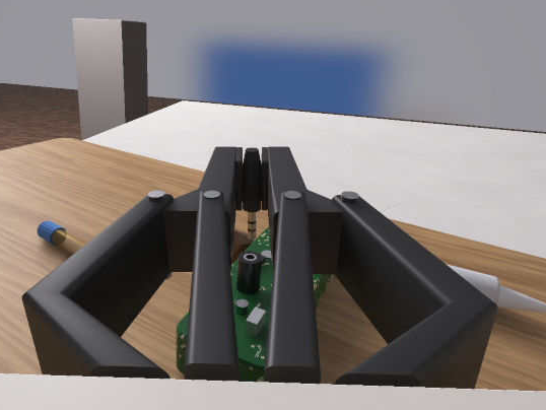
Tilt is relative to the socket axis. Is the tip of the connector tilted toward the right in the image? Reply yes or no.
yes

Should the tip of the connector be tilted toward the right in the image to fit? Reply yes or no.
no

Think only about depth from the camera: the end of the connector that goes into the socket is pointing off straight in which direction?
Away from the camera

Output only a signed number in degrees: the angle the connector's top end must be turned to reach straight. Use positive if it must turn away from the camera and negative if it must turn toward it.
4

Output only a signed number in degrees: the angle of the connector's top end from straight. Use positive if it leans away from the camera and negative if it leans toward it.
-4

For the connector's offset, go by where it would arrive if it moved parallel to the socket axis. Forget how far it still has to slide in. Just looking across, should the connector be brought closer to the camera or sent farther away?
farther away

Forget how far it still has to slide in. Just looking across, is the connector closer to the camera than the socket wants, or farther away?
closer

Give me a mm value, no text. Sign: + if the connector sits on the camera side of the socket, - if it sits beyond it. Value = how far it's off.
3
